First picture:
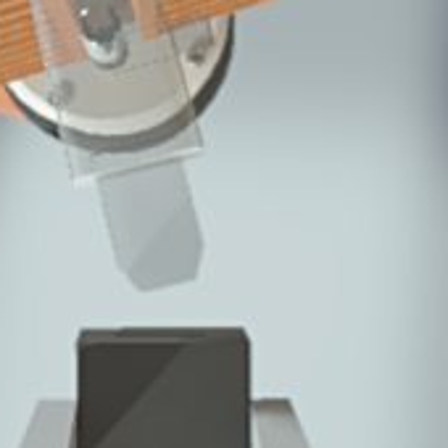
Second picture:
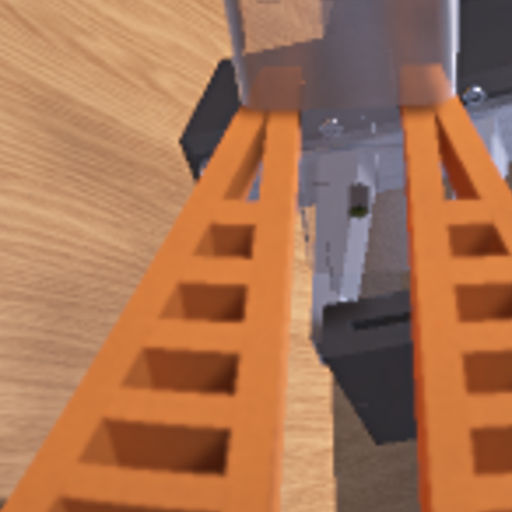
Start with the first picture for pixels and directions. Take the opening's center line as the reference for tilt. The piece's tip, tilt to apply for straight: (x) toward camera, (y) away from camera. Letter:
y
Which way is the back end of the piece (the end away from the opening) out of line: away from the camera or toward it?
Away from the camera
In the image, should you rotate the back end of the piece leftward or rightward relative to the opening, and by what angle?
Rightward, 14°
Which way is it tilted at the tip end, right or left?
right
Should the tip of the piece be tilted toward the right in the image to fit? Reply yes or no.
no
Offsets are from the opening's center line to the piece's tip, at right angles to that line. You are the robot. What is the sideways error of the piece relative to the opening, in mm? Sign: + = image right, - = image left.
+0.8 mm
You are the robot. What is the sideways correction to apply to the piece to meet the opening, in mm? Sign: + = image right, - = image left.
-0.8 mm
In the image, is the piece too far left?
No
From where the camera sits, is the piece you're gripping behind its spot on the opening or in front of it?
In front
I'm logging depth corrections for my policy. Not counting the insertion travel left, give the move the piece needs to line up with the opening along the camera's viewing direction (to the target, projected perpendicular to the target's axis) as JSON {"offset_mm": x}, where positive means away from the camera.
{"offset_mm": 1.2}
